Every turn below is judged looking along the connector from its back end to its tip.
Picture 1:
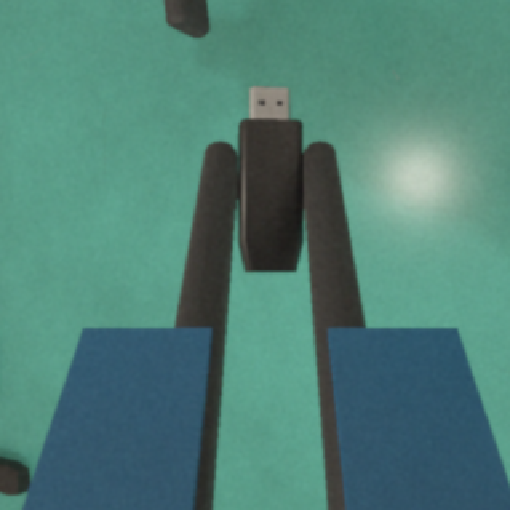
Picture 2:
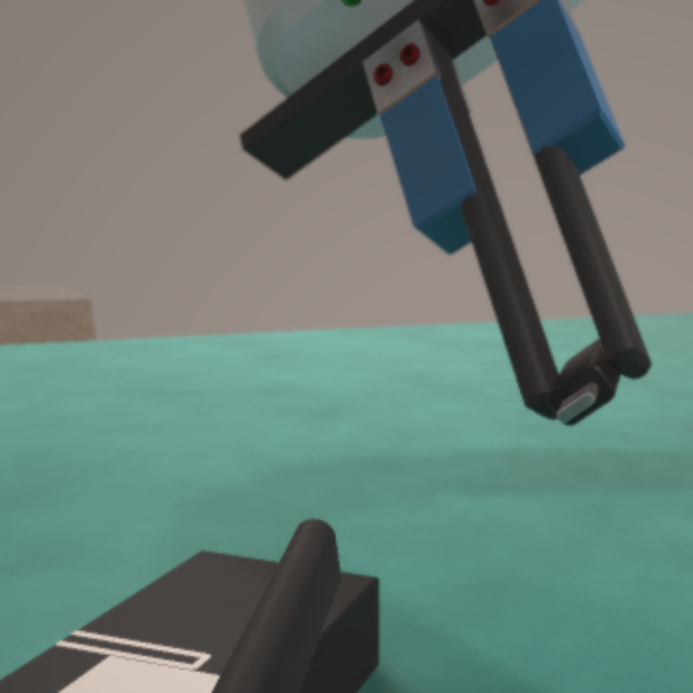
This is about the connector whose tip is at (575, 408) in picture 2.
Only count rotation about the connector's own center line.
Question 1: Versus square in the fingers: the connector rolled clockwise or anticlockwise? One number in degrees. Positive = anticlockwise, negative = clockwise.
-7.6
